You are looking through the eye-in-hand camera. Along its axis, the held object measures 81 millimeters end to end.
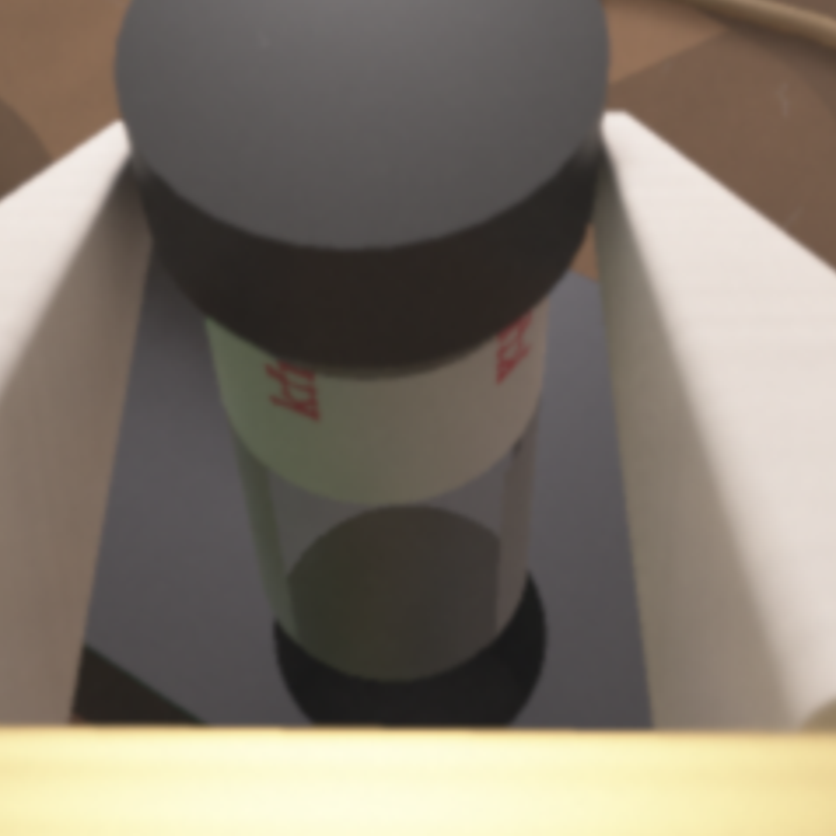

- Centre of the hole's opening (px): [409, 628]
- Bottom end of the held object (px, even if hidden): [392, 554]
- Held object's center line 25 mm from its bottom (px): [385, 439]
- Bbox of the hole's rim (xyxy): [273, 505, 546, 764]
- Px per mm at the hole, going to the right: 8.7
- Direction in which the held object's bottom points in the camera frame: [0.07, 0.60, 0.80]
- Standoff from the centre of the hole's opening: 20 mm
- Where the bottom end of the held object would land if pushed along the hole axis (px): [397, 628]
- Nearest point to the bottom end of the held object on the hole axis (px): [405, 554]
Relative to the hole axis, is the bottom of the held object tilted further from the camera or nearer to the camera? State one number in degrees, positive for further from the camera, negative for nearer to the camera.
0
